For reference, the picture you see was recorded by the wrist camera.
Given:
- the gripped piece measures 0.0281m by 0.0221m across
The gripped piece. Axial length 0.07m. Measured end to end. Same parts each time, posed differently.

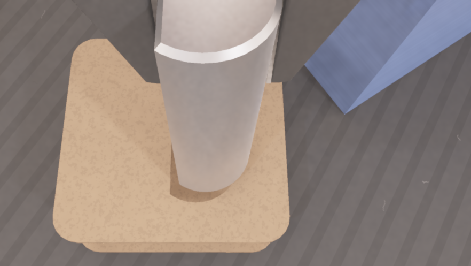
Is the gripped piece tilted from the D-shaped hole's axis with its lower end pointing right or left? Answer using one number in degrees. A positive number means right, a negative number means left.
1
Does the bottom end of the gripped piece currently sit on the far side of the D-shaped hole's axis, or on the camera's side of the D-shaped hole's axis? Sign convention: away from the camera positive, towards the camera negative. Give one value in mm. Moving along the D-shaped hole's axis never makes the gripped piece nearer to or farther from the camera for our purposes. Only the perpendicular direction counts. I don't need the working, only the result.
1.9
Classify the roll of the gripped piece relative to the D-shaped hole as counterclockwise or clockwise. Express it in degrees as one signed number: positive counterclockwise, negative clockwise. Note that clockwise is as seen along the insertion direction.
0
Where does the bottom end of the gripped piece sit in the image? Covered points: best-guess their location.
(205,151)
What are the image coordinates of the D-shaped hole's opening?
(196,159)
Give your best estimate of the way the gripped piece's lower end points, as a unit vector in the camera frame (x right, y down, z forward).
[-0.02, 0.41, 0.91]

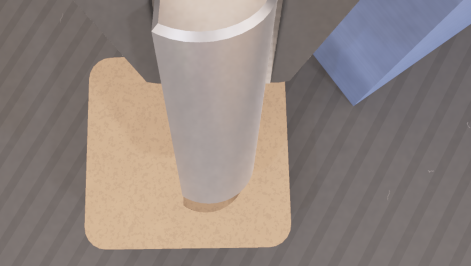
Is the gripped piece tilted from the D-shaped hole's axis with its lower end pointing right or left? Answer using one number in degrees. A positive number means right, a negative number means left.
-3
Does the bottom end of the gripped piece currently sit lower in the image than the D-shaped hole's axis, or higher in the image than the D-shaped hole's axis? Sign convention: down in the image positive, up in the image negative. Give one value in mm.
-0.9
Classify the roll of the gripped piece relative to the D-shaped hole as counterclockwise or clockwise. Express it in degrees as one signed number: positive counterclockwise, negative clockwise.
0
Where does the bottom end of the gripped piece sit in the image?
(209,163)
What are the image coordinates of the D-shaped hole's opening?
(205,172)
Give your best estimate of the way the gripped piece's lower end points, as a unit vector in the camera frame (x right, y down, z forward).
[0.01, 0.51, 0.86]

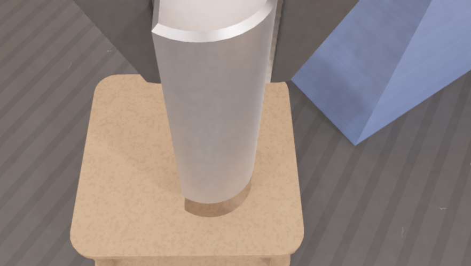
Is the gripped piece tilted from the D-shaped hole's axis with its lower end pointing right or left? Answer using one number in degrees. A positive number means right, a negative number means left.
0
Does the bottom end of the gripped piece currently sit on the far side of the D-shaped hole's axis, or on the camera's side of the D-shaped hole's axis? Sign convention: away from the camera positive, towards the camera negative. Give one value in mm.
0.0
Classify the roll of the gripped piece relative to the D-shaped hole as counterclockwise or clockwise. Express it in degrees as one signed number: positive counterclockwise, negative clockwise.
0
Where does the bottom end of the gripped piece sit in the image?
(209,163)
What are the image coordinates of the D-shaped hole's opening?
(209,177)
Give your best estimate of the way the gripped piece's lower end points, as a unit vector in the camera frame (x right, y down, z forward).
[0.01, 0.51, 0.86]

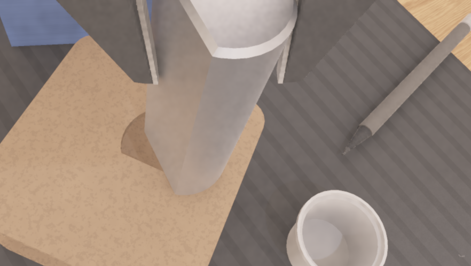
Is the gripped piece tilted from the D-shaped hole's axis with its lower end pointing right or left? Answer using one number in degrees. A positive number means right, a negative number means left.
0
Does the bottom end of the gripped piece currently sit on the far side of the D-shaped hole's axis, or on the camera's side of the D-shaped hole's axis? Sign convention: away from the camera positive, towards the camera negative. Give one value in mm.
-1.7
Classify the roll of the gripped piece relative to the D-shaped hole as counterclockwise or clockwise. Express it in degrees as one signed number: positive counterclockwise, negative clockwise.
-41
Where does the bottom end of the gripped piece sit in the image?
(182,154)
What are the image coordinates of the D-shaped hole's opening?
(166,146)
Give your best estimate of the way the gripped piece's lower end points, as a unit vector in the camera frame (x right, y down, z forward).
[-0.18, 0.44, 0.88]

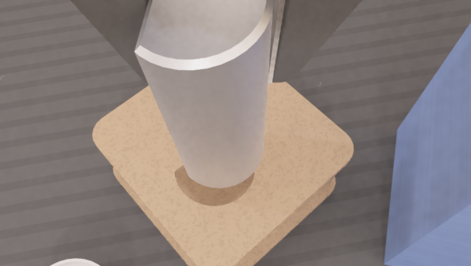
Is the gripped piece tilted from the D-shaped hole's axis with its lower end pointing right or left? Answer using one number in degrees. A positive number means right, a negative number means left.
3
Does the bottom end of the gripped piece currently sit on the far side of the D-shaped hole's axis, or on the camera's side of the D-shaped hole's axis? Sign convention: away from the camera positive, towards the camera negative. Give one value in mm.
0.4
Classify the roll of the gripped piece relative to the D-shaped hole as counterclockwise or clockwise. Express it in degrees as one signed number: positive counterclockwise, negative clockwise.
39
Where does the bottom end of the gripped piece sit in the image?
(219,147)
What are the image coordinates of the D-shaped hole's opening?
(214,167)
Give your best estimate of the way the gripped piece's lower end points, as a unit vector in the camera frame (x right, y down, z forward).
[0.07, 0.38, 0.92]
